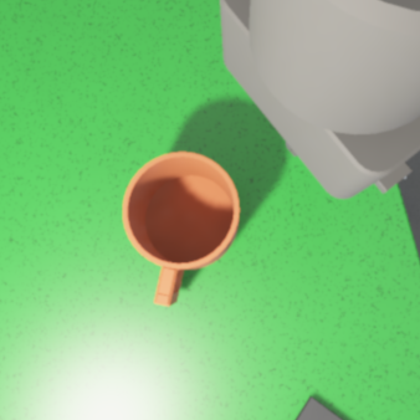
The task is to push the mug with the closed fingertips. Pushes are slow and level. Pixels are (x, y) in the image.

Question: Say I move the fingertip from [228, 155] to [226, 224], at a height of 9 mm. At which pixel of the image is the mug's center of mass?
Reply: [185, 222]

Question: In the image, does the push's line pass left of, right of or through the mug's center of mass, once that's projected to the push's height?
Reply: Right of it

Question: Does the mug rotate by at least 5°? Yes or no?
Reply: Yes
